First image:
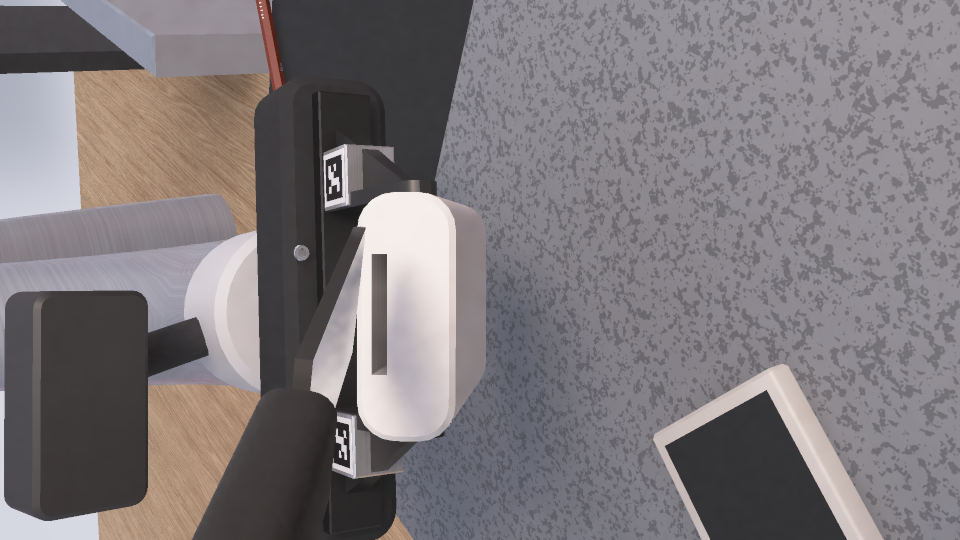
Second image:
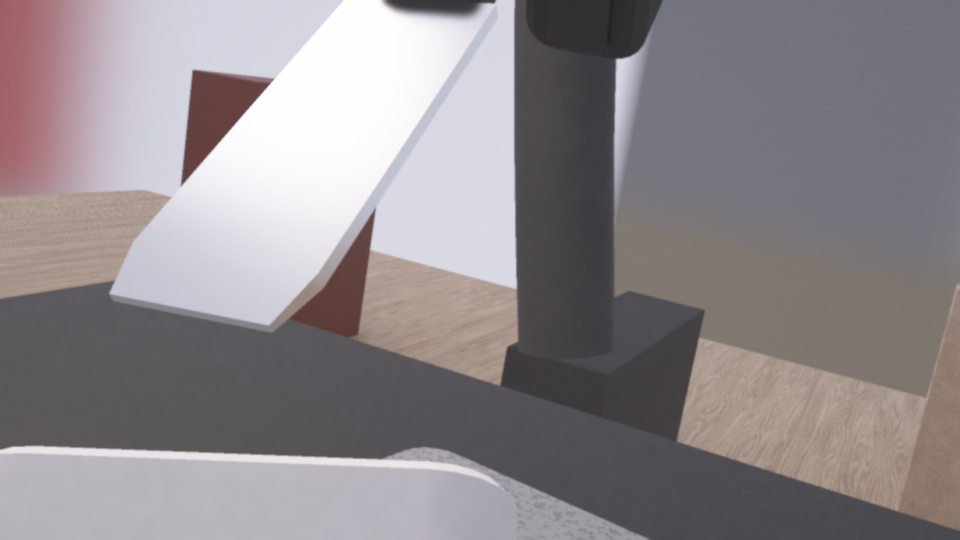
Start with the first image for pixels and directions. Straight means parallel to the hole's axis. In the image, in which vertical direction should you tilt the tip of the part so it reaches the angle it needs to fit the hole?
Down
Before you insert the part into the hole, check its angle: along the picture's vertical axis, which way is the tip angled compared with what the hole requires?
Up
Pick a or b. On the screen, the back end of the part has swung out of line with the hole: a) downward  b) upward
a
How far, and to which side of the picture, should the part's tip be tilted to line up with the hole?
6° to the right
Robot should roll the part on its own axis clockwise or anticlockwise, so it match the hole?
anticlockwise
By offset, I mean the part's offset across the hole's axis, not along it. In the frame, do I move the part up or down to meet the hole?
down
